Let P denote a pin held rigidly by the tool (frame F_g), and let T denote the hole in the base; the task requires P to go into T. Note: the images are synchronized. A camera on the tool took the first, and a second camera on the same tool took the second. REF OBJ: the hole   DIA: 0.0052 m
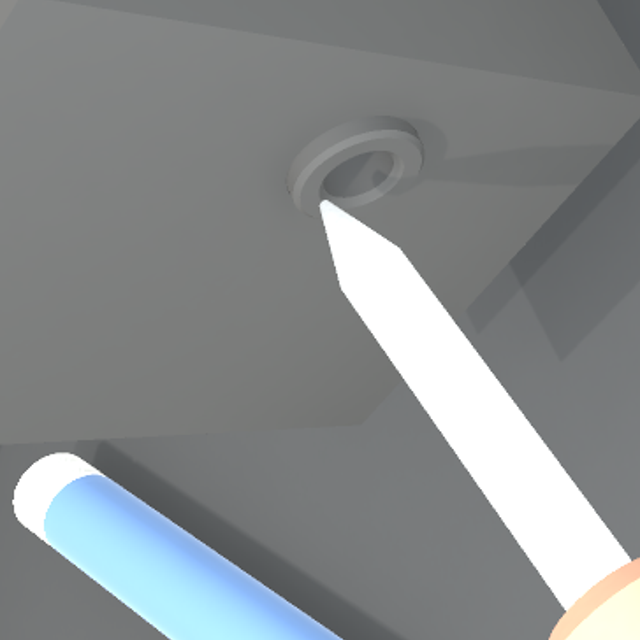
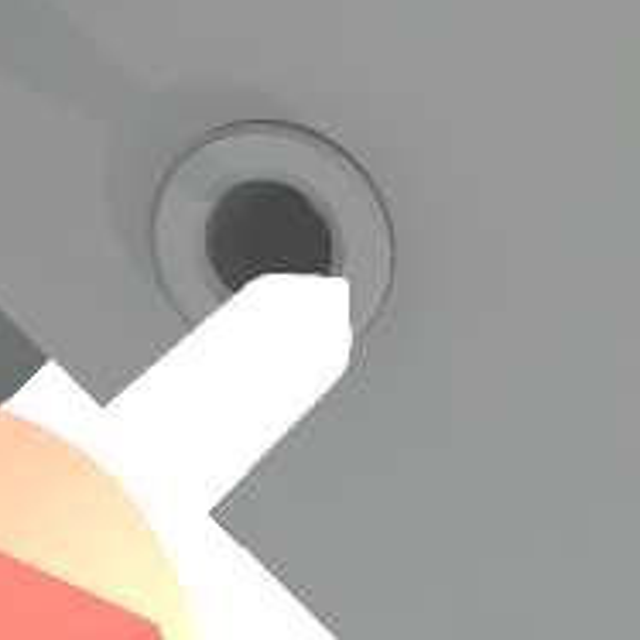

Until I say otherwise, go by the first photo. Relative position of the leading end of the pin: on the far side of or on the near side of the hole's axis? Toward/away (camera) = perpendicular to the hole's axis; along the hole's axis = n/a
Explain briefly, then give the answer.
The first photo: leading end at [324, 204], hole at [361, 180]
The second photo: leading end at [340, 286], hole at [265, 245]
Let g be the gap along the axis, d the offset away from the first photo's camera, and s the offset to the right in the first photo
s ≈ -3.1 mm
In the first photo it looks 0.4 mm out along the axis: 0.84 g + 0.54 d + 0.01 s = 0.4
In the second photo it looks 3.0 mm across the axis (down is positive): -0.82 d - 0.57 s = 3.0
Solving: g = 1.5 mm, d = -1.5 mm
Answer: near side
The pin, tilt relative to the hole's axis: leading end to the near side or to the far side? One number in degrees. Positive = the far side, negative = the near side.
7
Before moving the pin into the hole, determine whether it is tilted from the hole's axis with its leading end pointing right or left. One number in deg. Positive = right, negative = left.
-9
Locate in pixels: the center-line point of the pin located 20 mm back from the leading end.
[469, 405]
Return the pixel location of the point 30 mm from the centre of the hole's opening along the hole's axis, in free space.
[537, 546]
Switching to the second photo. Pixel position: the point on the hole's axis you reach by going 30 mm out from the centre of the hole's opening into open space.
[113, 362]
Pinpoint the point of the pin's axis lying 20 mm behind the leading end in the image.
[181, 435]
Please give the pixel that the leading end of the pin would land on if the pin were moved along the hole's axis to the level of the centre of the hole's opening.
[345, 281]
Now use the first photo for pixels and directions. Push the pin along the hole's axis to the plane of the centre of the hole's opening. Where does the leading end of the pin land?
[316, 188]
